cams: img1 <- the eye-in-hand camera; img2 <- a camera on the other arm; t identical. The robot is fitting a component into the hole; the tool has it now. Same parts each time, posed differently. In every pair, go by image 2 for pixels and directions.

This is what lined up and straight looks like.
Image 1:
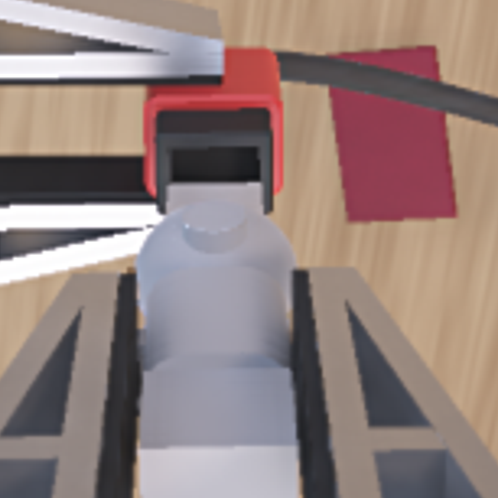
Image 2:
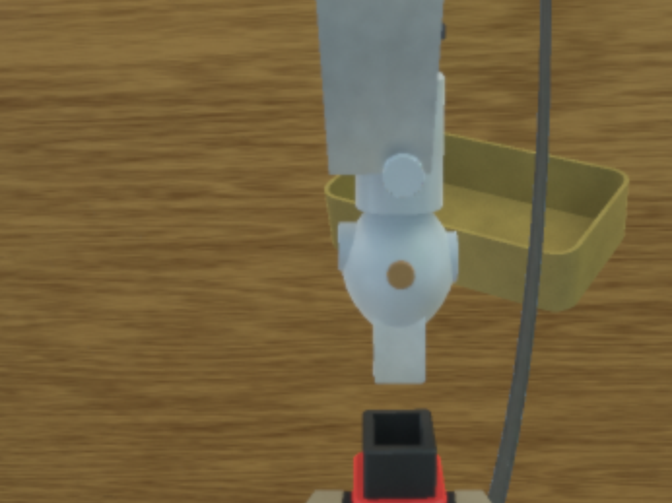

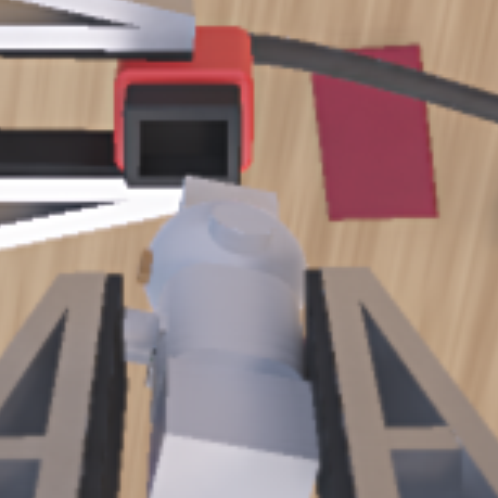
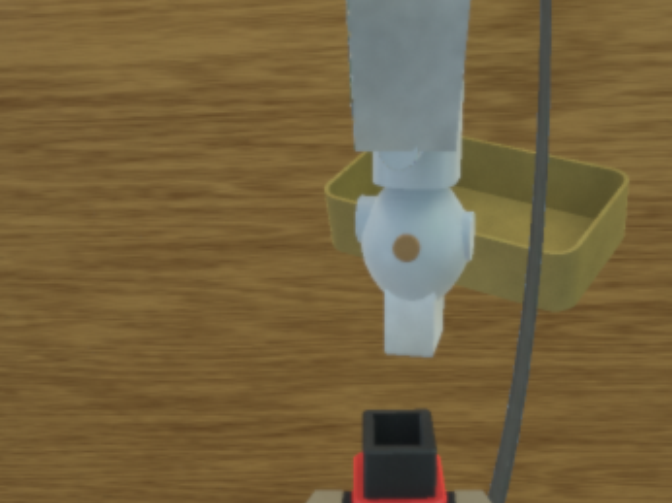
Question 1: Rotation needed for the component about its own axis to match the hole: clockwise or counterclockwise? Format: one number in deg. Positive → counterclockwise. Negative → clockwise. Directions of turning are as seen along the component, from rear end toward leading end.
12

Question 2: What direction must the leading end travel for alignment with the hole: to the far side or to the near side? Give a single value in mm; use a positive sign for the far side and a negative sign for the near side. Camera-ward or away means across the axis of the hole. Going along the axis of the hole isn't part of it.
-5
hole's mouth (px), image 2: (398, 428)
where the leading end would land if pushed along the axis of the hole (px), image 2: (414, 414)

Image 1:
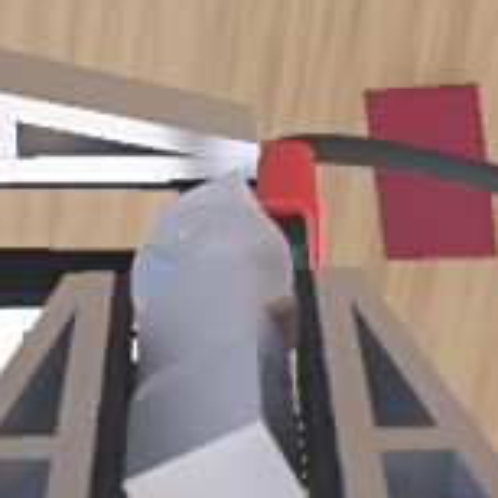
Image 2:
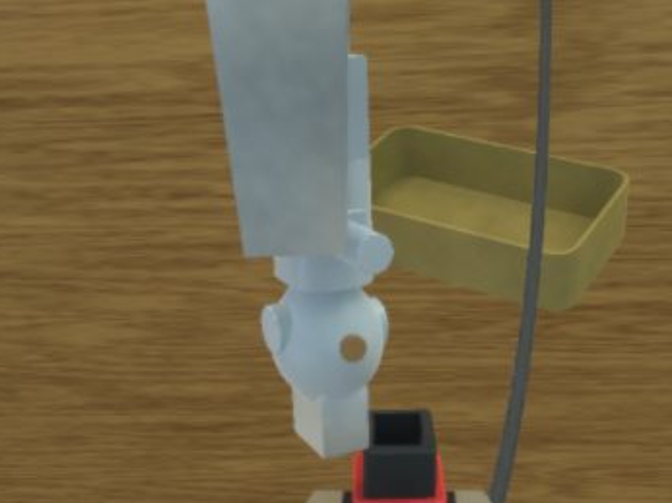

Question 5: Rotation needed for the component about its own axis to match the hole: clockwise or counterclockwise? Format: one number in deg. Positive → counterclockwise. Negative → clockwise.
-26

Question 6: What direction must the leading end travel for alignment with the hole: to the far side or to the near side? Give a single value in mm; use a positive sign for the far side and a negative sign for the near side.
4
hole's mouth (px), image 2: (398, 428)
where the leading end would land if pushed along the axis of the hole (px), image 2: (331, 442)

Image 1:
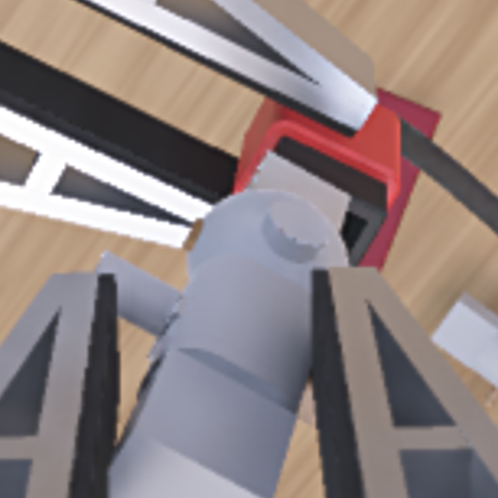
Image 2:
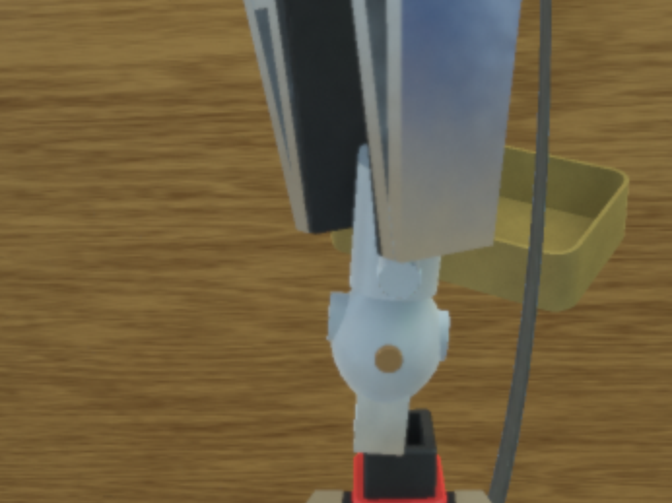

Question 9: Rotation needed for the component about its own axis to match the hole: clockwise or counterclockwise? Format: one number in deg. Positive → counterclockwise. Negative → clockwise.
1

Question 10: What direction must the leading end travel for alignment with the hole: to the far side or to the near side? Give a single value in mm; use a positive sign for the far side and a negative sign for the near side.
4
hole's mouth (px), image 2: (398, 428)
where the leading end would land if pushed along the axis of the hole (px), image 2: (378, 440)

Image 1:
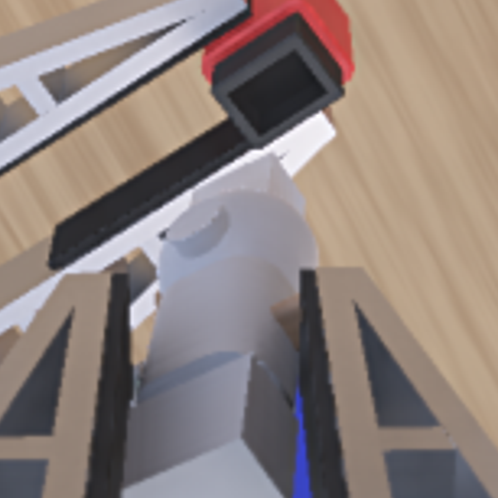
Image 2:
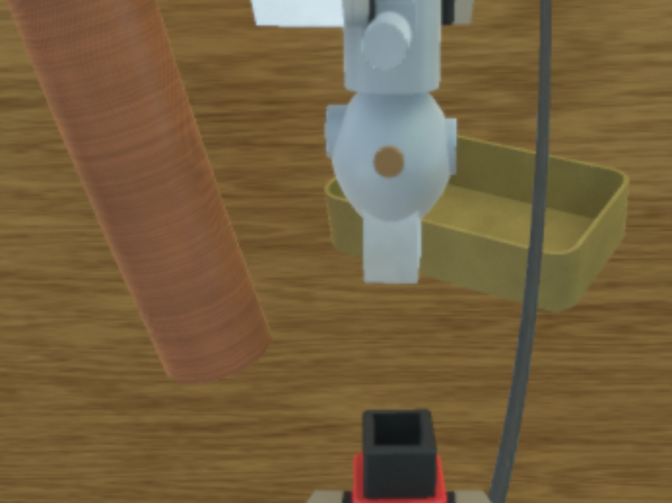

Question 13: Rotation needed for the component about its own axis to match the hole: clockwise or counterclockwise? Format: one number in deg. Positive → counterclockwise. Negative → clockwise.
5

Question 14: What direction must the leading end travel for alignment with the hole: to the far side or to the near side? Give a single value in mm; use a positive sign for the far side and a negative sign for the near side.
3
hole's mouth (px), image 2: (398, 428)
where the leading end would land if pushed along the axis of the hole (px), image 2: (393, 438)

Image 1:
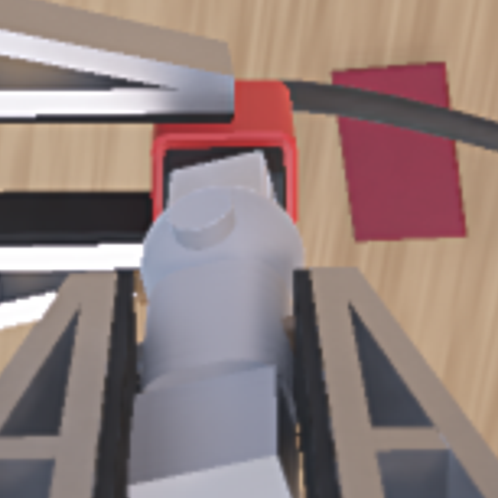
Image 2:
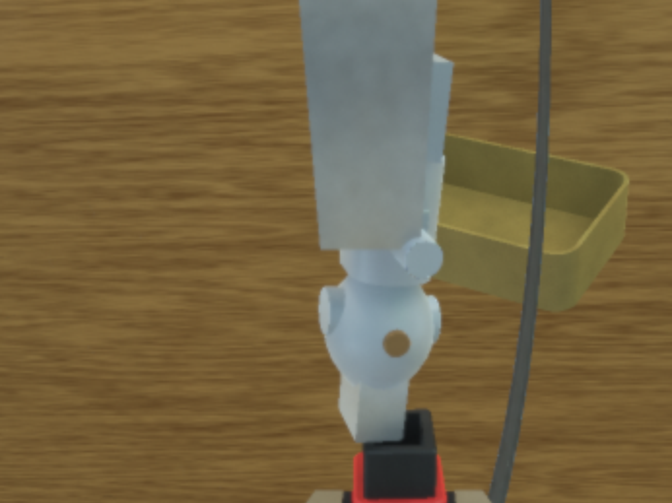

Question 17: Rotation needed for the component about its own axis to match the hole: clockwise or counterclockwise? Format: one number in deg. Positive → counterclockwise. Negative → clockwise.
-14

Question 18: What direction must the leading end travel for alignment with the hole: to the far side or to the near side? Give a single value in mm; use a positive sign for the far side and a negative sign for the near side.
0
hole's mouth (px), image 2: (398, 428)
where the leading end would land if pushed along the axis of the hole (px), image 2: (369, 429)
